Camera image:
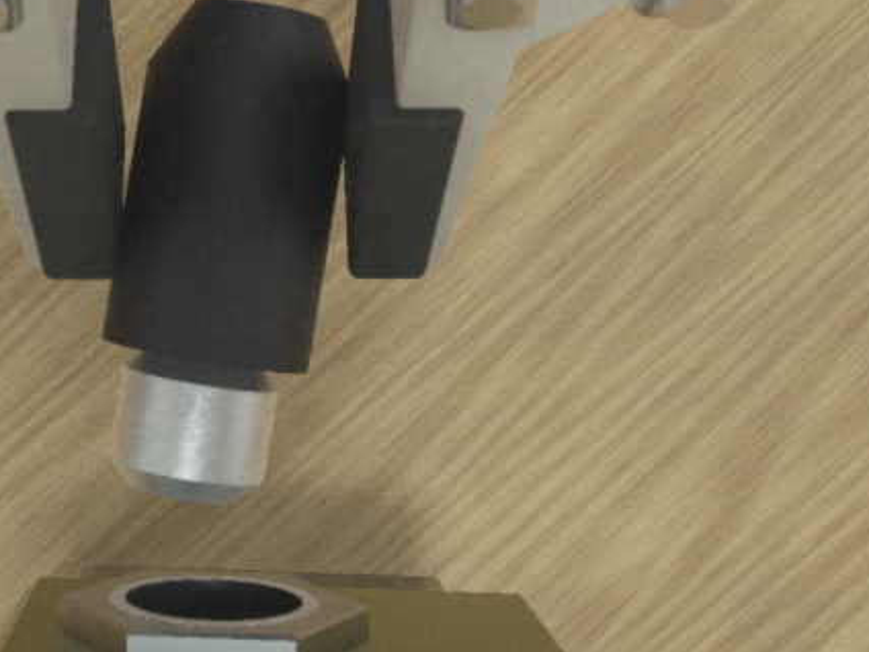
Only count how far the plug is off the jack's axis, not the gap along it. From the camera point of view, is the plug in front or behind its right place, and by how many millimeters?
Behind, 12.1 mm
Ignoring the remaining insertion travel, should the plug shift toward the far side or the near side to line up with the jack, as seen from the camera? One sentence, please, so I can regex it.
It should shift toward the near side.
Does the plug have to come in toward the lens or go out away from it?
in
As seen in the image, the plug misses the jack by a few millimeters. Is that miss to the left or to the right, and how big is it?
To the left, 3.4 mm
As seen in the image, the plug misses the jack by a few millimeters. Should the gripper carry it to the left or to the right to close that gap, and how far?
To the right, 3.4 mm
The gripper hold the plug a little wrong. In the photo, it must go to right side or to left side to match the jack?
Right side
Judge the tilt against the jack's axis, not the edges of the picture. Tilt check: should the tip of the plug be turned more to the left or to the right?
right
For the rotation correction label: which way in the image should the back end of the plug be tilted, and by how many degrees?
Left, 7.7°
